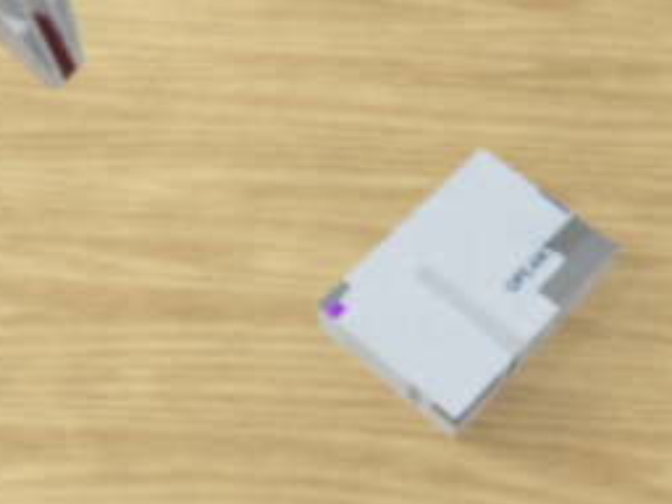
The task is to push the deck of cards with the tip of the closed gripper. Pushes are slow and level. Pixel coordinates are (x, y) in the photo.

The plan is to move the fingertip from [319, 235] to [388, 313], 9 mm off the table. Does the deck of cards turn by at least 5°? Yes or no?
Yes
